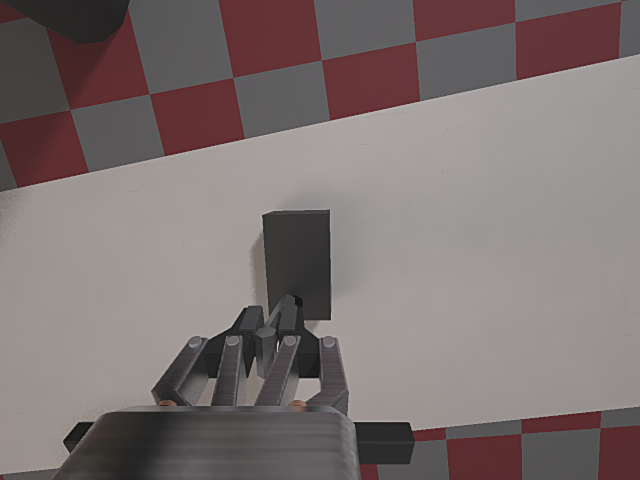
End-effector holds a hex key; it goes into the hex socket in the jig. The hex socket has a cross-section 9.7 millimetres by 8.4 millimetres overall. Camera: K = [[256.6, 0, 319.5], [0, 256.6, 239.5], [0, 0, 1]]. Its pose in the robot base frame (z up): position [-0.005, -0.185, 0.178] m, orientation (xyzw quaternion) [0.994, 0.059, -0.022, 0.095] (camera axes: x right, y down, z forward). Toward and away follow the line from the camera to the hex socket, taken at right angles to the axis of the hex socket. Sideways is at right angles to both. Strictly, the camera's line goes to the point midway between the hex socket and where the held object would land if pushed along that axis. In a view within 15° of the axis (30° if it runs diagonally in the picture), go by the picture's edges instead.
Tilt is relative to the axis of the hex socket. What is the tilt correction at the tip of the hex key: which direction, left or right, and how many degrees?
Left, 3°

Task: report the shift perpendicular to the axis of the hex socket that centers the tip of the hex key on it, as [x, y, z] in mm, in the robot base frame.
[3.8, -2.6, 0.0]

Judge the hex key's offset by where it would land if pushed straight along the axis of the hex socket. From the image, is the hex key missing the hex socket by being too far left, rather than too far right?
Yes

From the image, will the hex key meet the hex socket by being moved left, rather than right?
No

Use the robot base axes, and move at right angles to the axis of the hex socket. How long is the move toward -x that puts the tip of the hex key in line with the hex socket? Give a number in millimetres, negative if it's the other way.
-3.8

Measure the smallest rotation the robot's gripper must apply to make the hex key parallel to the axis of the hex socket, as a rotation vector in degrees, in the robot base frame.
[0, 3, 0]

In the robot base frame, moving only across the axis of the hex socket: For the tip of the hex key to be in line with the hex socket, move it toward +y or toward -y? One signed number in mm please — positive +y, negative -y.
-2.6
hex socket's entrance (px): [295, 303]
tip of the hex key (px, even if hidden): [288, 300]
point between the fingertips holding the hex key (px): [273, 319]
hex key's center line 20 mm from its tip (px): [279, 316]
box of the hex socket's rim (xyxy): [288, 296, 302, 309]
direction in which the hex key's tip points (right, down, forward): [0.11, -0.18, 0.98]
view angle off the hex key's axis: 27°
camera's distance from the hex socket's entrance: 16.4 cm
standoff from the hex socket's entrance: 3.6 mm
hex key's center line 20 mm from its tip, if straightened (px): [282, 316]
